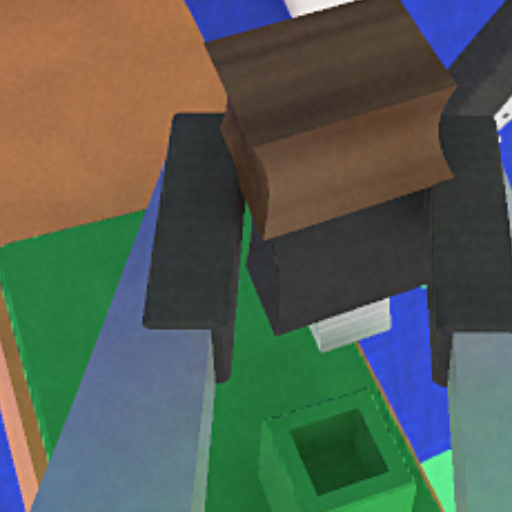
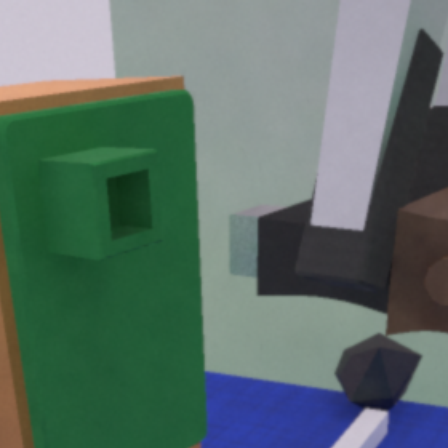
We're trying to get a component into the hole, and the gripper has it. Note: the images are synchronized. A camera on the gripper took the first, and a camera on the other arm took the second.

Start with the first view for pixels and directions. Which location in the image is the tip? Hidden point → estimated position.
(342, 314)
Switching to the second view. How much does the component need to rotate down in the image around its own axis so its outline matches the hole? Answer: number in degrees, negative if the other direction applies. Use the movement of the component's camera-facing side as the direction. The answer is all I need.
2
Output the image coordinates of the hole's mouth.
(130, 204)
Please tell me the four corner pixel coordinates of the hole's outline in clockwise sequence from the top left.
(106, 178), (148, 168), (152, 228), (111, 241)
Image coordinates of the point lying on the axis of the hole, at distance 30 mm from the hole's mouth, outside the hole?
(266, 218)
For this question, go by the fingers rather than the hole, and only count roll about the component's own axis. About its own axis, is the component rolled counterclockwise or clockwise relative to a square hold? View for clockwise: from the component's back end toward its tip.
counterclockwise
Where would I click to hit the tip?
(243, 238)
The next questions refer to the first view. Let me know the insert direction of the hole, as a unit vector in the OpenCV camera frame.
[-0.08, 0.78, 0.62]
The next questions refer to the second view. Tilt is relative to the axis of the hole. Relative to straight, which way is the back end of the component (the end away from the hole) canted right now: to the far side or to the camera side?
Far side
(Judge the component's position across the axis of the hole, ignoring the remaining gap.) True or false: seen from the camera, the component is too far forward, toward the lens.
False
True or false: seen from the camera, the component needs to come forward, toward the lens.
True
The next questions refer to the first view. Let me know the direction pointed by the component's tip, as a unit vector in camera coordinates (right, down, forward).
[0.04, 0.76, 0.64]
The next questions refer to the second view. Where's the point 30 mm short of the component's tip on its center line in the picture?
(426, 257)
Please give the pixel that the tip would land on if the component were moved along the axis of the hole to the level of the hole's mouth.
(132, 225)
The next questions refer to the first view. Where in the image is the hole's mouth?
(338, 450)
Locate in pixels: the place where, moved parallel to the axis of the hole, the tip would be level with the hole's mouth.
(327, 428)
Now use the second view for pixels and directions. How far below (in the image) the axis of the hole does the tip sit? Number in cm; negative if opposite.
0.3
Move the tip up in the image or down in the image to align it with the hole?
up
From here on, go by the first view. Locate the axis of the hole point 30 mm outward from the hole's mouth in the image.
(357, 313)
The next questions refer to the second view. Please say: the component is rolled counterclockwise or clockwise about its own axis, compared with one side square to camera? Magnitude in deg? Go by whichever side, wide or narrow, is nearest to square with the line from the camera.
counterclockwise, 13°
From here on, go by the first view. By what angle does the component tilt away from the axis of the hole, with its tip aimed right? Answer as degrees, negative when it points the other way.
6
